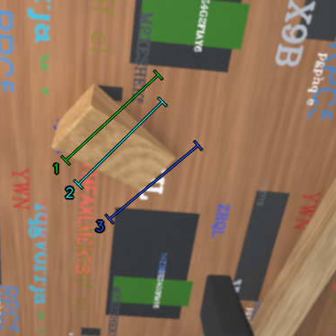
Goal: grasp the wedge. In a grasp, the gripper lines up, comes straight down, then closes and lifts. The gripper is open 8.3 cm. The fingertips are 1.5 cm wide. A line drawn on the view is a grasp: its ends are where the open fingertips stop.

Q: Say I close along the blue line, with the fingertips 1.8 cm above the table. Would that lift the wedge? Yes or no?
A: No
